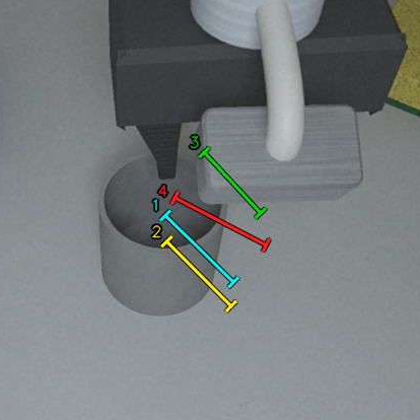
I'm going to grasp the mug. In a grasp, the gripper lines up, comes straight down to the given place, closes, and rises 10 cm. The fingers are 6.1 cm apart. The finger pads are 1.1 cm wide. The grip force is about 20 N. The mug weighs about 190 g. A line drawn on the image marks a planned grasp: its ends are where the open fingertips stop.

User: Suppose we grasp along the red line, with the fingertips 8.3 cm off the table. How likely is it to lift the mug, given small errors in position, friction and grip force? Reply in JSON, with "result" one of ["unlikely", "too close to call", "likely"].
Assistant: {"result": "unlikely"}
